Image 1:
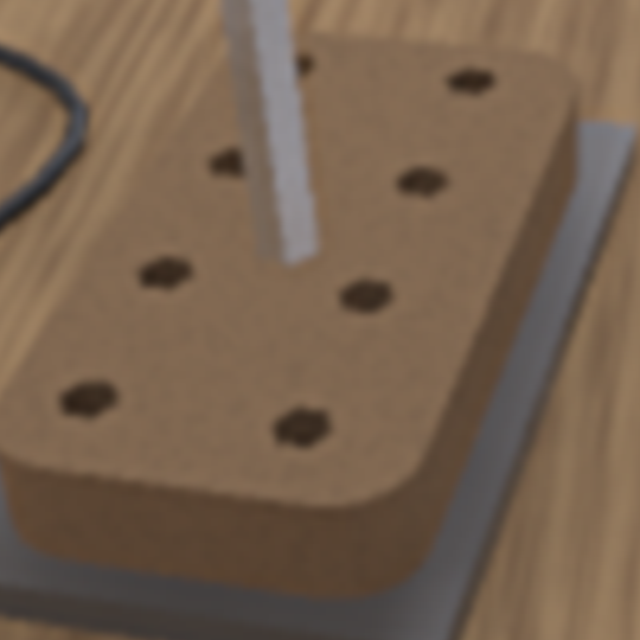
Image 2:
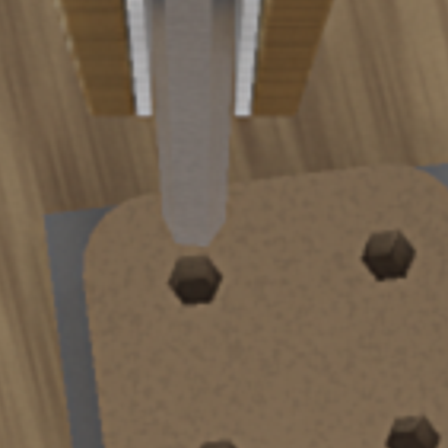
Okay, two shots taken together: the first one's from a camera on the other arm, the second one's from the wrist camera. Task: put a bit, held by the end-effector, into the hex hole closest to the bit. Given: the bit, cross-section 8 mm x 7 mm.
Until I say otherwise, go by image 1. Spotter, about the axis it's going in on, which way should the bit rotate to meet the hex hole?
Counterclockwise
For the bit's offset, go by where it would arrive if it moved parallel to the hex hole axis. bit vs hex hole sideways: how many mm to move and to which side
1.1 mm, left
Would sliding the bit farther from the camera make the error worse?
Yes
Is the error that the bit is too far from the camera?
Yes
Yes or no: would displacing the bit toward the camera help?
Yes
